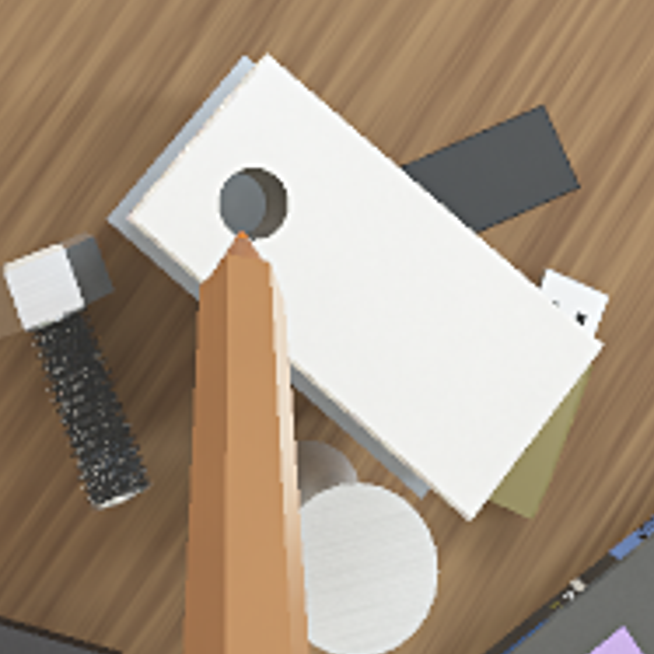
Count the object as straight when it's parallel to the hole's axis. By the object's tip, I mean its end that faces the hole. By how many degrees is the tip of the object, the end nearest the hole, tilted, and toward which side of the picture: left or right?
3° to the right

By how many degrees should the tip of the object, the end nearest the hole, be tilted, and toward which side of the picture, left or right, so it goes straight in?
3° to the left

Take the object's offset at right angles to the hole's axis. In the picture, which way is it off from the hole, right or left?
left

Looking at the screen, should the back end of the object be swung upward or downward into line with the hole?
upward

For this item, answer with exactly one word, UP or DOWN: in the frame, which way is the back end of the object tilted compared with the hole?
DOWN

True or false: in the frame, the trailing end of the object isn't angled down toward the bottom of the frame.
False

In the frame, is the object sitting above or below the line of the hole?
Below

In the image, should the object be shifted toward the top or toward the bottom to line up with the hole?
Toward the top
